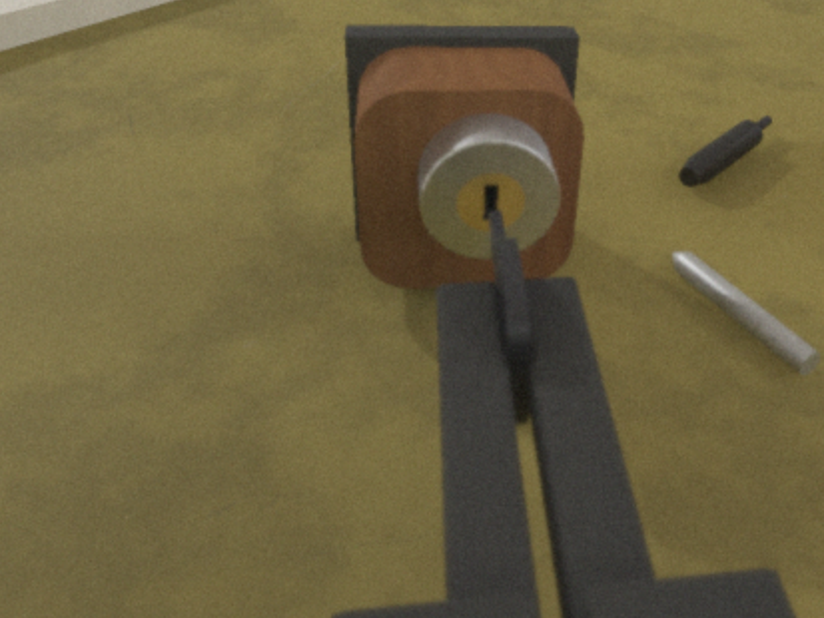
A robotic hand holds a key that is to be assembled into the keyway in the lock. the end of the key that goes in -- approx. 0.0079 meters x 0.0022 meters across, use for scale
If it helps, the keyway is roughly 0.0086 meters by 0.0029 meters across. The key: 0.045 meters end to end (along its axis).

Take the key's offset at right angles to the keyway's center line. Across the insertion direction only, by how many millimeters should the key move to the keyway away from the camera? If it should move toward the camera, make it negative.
+0.8 mm
